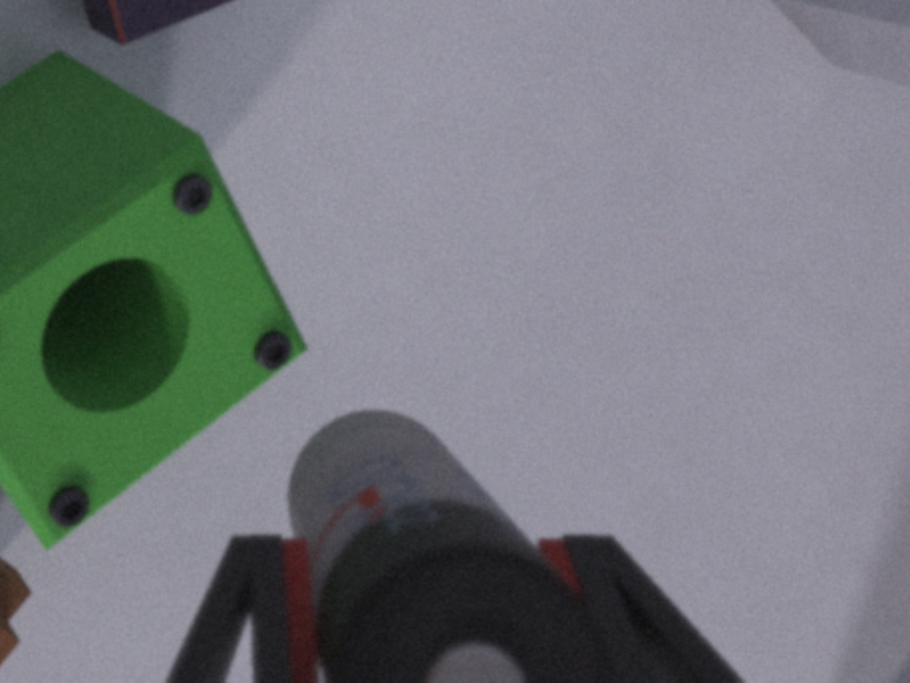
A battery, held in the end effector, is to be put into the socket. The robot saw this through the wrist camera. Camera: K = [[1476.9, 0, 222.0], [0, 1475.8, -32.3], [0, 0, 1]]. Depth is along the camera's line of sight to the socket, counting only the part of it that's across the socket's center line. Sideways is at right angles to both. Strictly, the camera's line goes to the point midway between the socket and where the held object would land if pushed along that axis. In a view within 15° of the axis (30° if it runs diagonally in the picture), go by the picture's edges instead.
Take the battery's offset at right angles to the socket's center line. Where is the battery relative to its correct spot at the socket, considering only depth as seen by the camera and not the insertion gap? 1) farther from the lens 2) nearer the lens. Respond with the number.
1
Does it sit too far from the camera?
Yes.
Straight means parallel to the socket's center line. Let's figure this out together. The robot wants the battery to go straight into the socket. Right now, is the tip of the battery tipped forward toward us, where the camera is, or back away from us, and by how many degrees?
Back away from us, 33 degrees.
